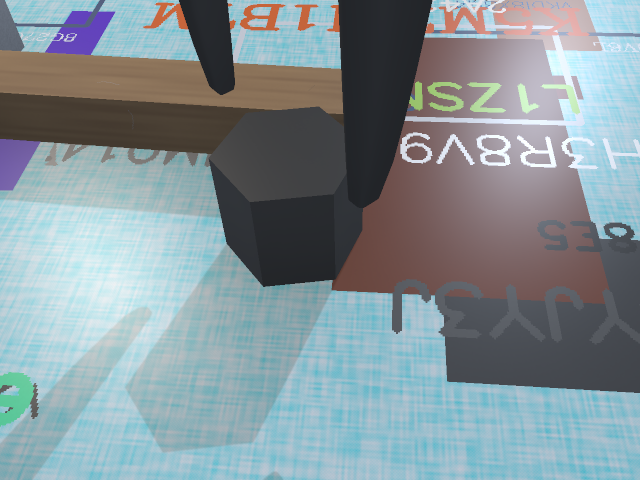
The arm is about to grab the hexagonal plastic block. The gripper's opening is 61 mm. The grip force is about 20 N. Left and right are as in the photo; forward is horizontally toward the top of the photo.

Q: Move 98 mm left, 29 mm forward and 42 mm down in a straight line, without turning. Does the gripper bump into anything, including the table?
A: Yes.
